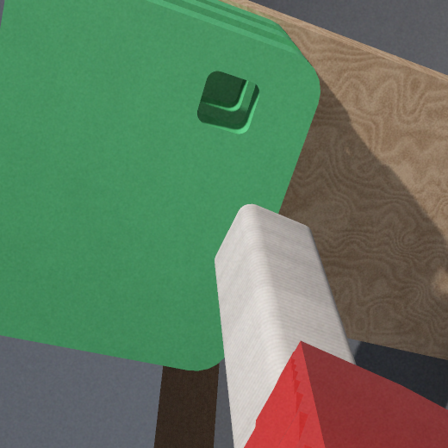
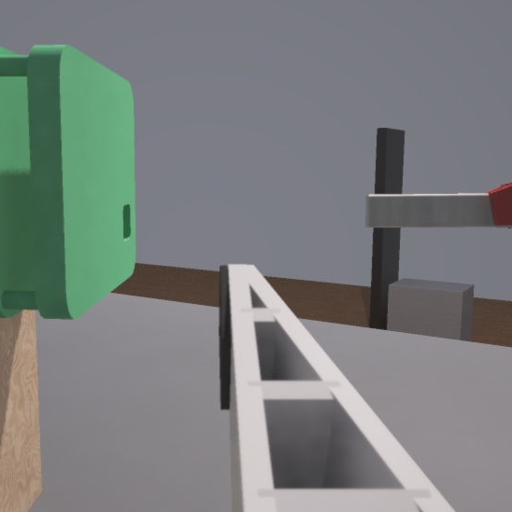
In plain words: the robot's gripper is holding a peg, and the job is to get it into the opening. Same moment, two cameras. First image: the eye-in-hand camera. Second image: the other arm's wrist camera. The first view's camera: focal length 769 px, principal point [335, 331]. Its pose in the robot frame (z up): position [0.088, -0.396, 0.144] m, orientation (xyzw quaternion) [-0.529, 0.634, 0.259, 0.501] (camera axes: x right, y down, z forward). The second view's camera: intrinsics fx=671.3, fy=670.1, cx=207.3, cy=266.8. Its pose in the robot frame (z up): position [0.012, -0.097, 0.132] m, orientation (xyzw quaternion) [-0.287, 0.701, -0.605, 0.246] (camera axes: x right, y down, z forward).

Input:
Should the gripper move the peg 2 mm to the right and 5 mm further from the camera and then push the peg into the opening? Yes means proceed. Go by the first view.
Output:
No. Swing the peg's tail end 2° to the right, pivoting on its leading end. Twist it 7° anticlockwise, as seen from its tail end. Then make that move, and slide it straight in.
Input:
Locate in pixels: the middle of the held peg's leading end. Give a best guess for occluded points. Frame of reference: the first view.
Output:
[263, 248]
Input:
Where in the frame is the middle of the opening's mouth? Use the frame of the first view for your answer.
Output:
[228, 103]
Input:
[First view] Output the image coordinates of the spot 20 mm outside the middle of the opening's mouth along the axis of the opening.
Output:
[237, 129]
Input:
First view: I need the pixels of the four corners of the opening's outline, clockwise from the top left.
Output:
[209, 67], [262, 85], [246, 136], [194, 120]
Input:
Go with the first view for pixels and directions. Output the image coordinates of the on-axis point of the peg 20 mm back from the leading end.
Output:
[281, 329]
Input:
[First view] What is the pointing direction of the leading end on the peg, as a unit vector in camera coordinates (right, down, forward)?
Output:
[-0.18, -0.56, 0.81]
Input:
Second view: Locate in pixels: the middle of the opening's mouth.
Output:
[126, 222]
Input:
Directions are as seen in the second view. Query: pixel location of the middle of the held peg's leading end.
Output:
[367, 211]
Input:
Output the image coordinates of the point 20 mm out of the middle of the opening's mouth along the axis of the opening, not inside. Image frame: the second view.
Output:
[182, 222]
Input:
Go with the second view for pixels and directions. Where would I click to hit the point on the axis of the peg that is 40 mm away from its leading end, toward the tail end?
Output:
[486, 210]
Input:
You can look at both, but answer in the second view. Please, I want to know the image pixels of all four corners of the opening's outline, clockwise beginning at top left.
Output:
[122, 205], [130, 203], [130, 238], [123, 241]
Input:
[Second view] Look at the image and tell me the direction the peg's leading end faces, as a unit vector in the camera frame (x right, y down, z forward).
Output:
[-0.99, 0.00, 0.14]
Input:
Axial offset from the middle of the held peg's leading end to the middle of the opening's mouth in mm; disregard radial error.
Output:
85 mm
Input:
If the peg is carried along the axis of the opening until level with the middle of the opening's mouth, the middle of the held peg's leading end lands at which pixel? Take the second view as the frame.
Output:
[128, 209]
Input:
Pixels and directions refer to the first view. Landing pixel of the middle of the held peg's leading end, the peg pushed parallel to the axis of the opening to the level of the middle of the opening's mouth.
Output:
[213, 87]
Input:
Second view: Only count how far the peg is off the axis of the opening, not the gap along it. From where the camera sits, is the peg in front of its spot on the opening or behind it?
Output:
behind
